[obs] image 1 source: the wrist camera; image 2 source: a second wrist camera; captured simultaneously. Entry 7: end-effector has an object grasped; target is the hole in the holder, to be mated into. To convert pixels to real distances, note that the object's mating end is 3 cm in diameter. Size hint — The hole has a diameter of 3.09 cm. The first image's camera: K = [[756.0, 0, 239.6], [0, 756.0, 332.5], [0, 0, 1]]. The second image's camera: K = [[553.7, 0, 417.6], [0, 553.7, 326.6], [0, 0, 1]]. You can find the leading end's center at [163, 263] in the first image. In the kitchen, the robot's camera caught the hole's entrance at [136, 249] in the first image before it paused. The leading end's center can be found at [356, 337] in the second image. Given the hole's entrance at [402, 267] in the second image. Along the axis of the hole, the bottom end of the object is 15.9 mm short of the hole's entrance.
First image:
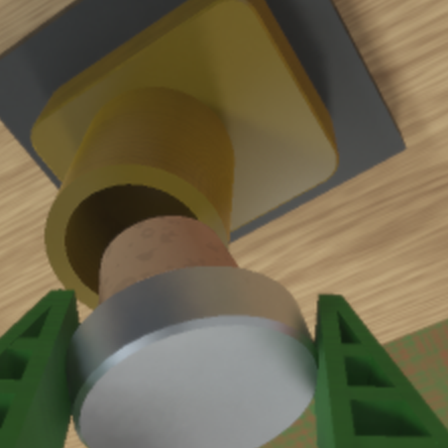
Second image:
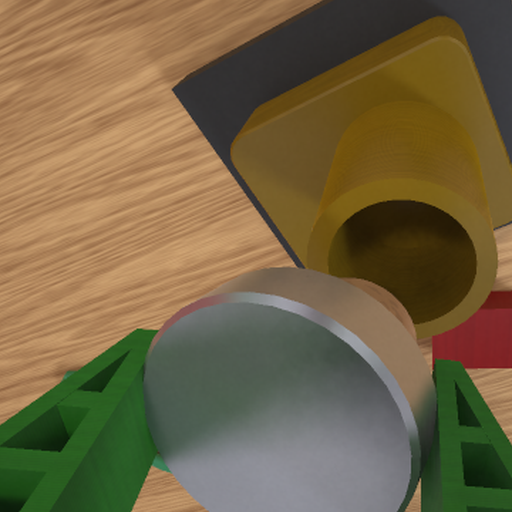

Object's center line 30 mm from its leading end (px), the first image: [197, 387]
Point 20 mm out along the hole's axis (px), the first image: [123, 303]
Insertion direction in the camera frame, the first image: [0.02, -0.60, 0.80]
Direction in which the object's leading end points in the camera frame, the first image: [-0.25, -0.75, 0.61]
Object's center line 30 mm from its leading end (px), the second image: [283, 423]
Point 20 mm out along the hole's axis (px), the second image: [399, 329]
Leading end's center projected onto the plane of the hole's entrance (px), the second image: [363, 288]
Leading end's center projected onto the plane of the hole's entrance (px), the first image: [171, 223]
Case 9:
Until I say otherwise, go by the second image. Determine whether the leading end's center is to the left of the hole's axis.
Yes
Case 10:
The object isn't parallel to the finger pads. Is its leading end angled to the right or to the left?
Right
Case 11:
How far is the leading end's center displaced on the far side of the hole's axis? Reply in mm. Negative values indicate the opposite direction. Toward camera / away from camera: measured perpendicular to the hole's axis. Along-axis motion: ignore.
6.4
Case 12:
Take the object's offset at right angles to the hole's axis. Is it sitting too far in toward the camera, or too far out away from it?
Too far out away from it
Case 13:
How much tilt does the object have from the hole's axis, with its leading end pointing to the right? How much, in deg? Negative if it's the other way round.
16
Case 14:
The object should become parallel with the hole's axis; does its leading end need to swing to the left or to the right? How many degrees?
Left, 16°
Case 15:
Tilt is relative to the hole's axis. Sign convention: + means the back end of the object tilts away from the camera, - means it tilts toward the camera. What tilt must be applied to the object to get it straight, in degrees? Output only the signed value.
+14
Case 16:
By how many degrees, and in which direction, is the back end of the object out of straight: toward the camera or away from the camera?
14°, toward the camera
